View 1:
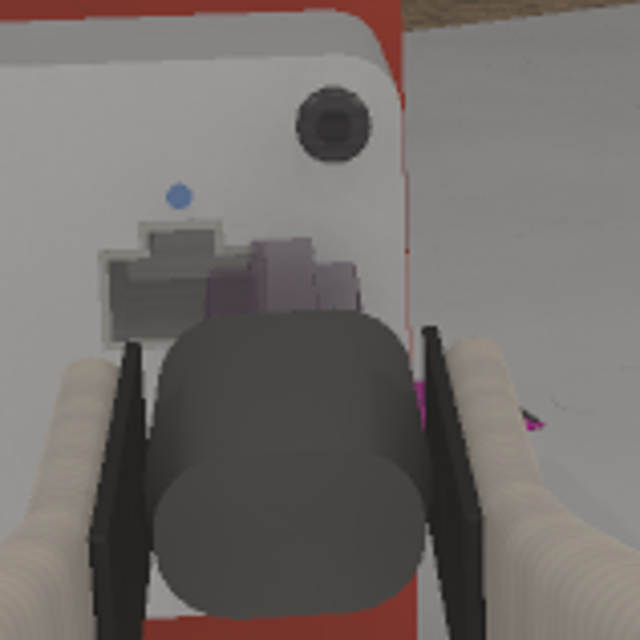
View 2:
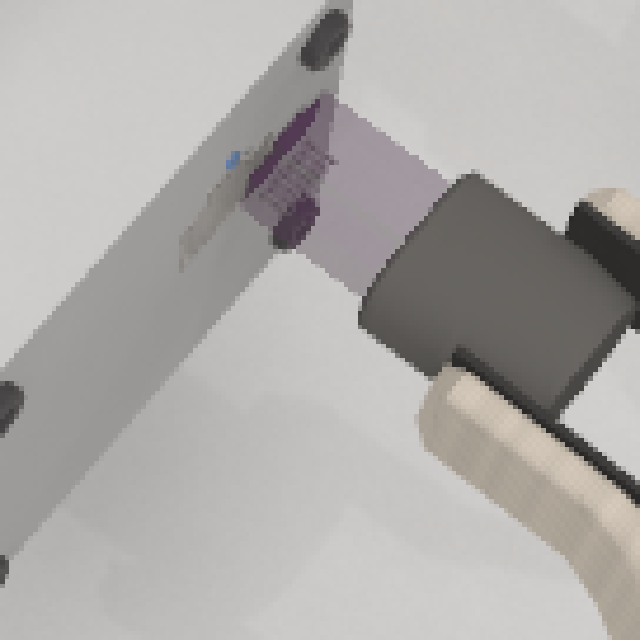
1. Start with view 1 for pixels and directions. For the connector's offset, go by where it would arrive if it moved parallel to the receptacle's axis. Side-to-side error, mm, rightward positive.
8 mm

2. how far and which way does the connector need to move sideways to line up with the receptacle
8 mm left

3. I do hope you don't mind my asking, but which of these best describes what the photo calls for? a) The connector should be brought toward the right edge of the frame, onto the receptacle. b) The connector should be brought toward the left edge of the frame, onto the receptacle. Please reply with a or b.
b

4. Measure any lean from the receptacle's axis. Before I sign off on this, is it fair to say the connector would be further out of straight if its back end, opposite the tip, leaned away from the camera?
Yes

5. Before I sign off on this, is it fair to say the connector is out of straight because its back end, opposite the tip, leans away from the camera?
Yes

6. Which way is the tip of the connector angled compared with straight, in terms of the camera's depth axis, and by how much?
Toward the camera, 3°
